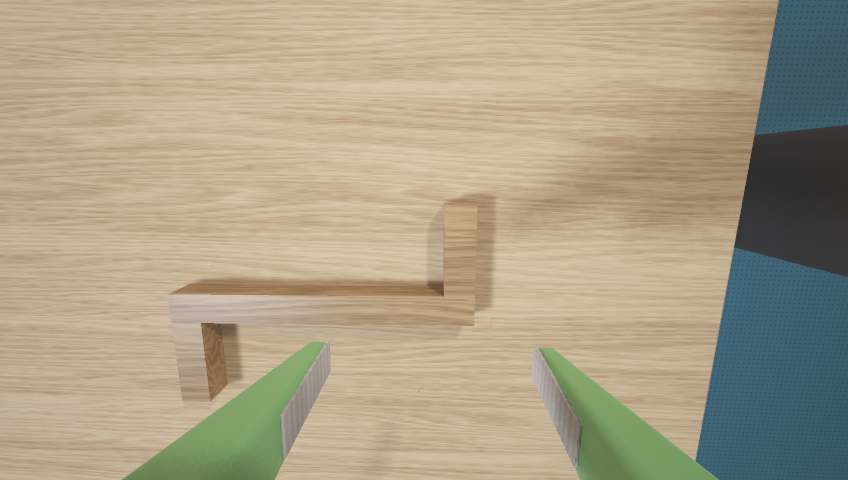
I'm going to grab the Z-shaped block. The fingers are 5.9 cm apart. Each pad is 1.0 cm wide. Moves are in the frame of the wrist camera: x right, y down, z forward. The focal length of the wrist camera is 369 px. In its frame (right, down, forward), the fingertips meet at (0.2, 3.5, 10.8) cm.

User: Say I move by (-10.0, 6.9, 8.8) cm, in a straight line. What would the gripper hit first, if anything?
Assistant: Nothing

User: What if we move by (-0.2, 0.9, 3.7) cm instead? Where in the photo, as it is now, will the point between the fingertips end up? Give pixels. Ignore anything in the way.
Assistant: (425, 351)

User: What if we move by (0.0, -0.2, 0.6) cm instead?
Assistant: (430, 346)
